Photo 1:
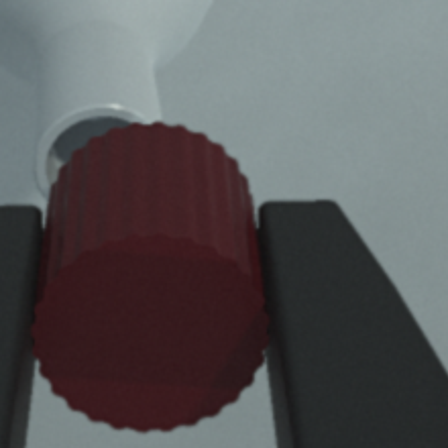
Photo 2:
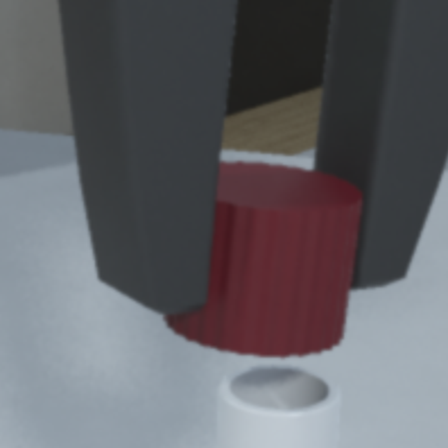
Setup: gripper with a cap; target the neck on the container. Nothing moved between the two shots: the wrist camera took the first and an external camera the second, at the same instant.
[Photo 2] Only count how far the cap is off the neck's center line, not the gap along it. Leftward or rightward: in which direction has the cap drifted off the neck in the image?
Leftward
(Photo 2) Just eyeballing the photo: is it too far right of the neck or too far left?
It's too far left.
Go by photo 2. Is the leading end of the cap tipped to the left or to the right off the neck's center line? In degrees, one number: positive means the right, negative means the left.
-4
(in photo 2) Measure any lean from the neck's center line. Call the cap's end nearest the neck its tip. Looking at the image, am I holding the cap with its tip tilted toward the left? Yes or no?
Yes
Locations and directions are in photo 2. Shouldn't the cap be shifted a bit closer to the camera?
No
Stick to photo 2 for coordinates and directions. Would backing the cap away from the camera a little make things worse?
No
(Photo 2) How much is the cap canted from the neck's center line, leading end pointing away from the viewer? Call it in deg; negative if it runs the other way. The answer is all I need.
-3
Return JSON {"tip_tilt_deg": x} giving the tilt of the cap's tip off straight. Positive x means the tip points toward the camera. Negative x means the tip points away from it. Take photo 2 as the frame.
{"tip_tilt_deg": 3}
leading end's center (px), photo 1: (150,212)
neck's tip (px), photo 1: (101,165)
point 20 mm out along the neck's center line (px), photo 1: (112,299)
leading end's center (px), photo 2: (253,325)
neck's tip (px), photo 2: (279,388)
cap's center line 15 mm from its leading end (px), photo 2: (268,196)
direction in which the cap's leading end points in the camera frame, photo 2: [-0.10, 0.91, 0.39]
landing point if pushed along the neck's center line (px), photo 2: (250,397)
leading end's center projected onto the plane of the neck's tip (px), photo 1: (142,158)
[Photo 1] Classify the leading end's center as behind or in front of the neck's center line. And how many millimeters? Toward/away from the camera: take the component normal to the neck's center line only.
0 mm
